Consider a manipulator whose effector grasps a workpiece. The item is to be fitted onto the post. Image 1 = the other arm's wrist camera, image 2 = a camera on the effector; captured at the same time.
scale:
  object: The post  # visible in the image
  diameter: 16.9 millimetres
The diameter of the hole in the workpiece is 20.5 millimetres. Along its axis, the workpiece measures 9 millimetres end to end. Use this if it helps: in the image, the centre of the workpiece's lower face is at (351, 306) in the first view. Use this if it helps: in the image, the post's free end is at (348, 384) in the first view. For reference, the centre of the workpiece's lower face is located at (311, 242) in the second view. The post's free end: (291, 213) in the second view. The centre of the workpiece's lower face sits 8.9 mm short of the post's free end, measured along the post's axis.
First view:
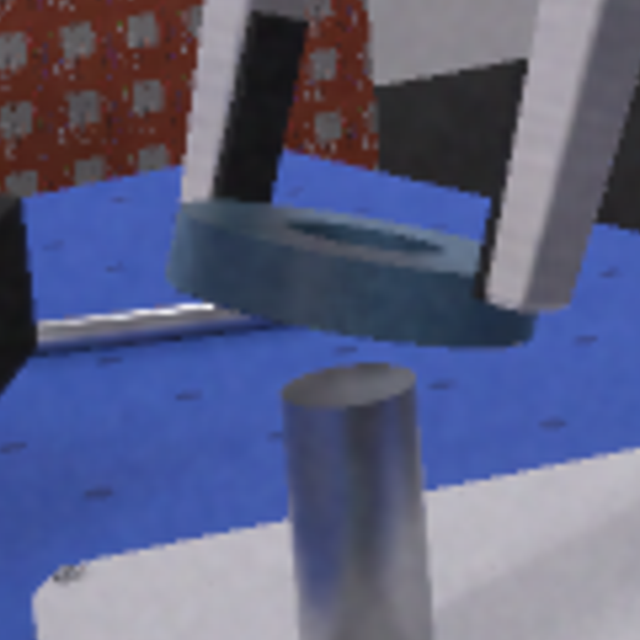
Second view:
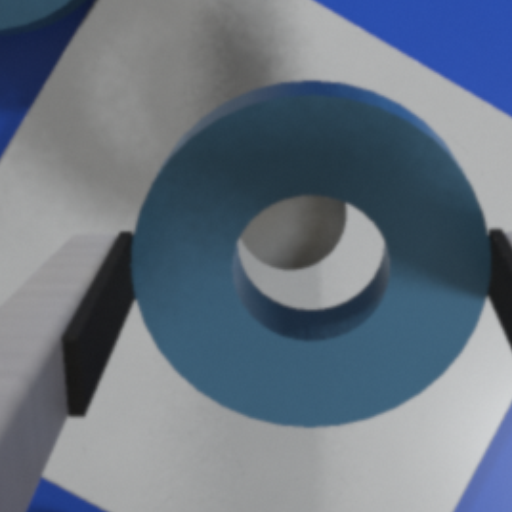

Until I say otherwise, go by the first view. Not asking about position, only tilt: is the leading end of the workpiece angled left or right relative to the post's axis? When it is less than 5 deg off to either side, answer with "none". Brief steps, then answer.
Leading end at (351, 306)
10 mm back along its center line: (368, 228)
If it were straight, that would be at (346, 229)
The difference has a component of 21.9 px right
At about 8.06 px/mm, that's 21.9 / 8.06 = 2.7 mm
Its back end leans asin(2.7 / 10) = 16° that way, so its leading end points left
=> left
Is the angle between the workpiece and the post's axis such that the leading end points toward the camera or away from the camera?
toward
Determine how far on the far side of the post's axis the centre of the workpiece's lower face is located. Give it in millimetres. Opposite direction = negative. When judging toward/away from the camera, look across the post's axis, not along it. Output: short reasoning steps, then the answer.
Leading end at (351, 306), post at (348, 384)
Gap along the axis ≈ 8.9 mm
Pushed straight on, it lands at (356, 374)
Its miss has a component of 9.1 px away from the camera
Scale that way ≈ 2.43 px/mm
Offset = 9.1 / 2.43 = 3.7 mm
=> 3.7
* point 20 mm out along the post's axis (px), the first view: (337, 229)
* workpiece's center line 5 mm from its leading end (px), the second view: (311, 257)
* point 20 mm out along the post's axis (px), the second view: (303, 227)
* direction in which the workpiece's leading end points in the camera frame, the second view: [0.00, -0.25, 0.97]
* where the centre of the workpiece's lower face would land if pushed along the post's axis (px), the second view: (305, 235)
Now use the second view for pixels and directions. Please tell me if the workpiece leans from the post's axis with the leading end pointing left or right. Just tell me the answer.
right
